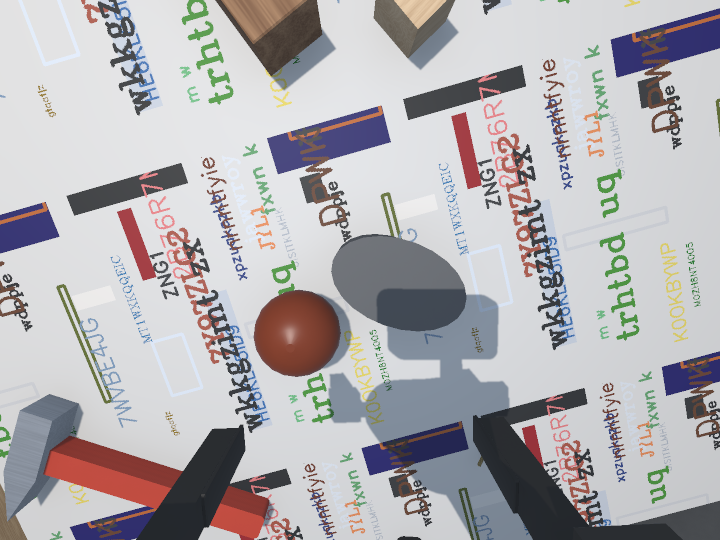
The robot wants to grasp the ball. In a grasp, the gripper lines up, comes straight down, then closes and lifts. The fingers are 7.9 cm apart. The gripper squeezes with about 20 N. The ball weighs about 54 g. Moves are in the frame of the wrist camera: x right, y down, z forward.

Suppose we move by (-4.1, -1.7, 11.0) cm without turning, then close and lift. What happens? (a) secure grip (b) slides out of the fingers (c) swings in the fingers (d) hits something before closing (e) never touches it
a
